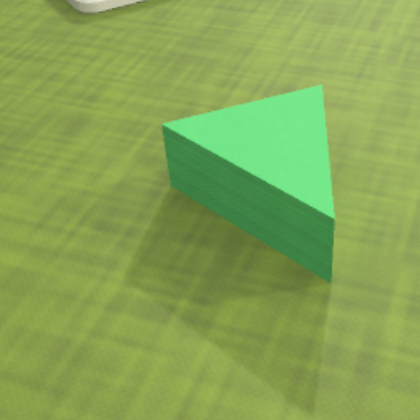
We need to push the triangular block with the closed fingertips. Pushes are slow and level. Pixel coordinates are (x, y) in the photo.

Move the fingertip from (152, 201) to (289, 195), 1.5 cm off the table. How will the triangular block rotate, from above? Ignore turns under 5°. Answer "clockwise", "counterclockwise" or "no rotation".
counterclockwise

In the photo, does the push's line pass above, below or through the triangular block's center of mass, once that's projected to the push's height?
Below it

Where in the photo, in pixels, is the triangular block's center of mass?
(271, 169)
